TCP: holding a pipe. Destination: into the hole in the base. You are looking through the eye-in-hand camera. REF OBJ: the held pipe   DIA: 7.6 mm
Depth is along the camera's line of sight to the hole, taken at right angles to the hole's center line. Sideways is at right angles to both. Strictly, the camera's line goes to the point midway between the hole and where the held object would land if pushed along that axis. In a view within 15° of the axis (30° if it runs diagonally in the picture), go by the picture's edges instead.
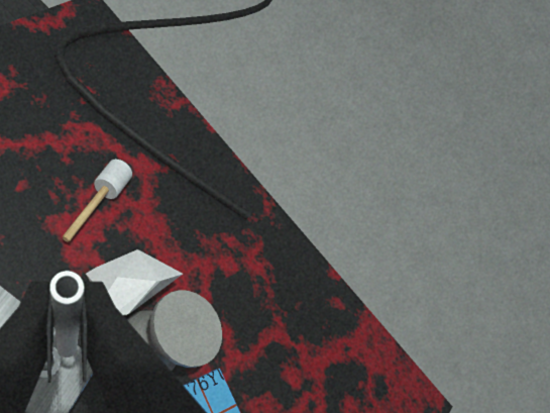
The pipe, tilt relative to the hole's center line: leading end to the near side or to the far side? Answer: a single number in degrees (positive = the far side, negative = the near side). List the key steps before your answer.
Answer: Leading end at (67, 347)
50 mm back along its center line: (66, 318)
If it were straight, that would be at (116, 317)
The difference has a component of 40.1 px to the near side
At about 3.12 px/mm, that's 40.1 / 3.12 = 12.9 mm
Its back end leans asin(12.9 / 50) = 15° that way, so its leading end points to the far side
Answer: 15
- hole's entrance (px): (44, 360)
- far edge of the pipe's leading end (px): (75, 342)
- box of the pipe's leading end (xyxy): [57, 337, 76, 357]
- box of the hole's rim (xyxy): [34, 349, 54, 370]
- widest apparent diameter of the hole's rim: 21 px
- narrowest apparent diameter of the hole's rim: 19 px
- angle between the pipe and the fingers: 38°
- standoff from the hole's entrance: 32.4 mm
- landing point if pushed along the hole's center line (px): (45, 360)
